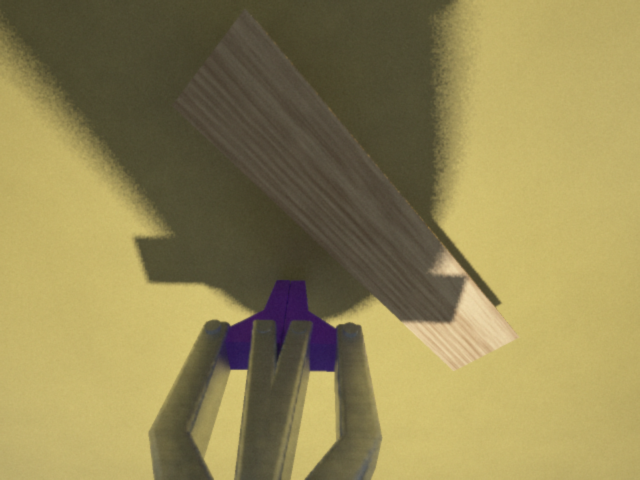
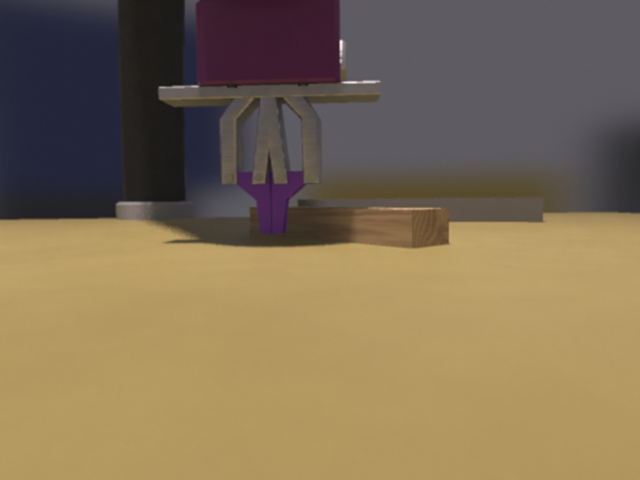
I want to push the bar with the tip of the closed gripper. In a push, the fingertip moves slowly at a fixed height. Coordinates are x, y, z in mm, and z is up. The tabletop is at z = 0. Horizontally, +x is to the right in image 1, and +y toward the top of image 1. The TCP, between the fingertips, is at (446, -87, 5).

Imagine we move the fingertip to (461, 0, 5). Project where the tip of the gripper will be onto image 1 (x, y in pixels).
(338, 19)

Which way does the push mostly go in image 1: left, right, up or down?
up

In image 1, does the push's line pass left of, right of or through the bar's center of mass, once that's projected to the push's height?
Left of it

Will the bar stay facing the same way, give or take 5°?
No.
